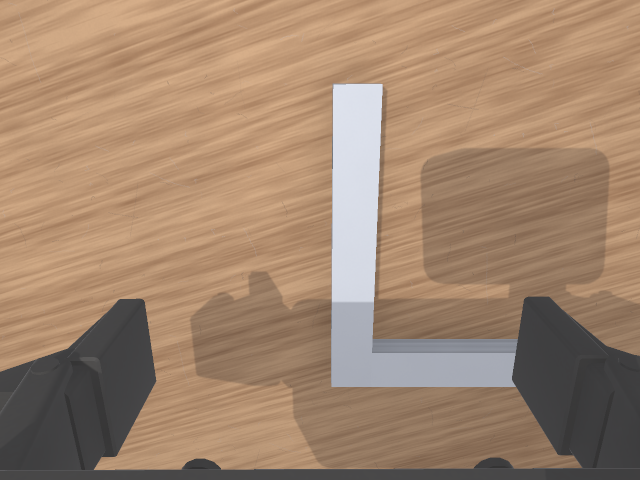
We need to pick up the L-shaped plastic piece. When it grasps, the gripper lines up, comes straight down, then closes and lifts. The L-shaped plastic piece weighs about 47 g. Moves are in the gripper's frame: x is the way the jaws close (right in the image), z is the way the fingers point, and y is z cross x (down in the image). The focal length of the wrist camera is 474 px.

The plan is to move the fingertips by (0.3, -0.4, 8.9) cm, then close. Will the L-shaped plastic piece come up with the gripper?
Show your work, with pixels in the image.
Open fingertips: (228, 219) and (444, 218)
Their height above the table: 0.5 cm
Way in: clear.
The fingers overlap it by 0.7 cm from their tips.
Width at the pads: 1.9 cm
Once gripped, the pads press on it head-on.
Weight: about 47 g
Center of mass: (405, 298), 4.4 cm horizontally from the middle of where it's gripped
The pads can hold that.
Answer: Yes
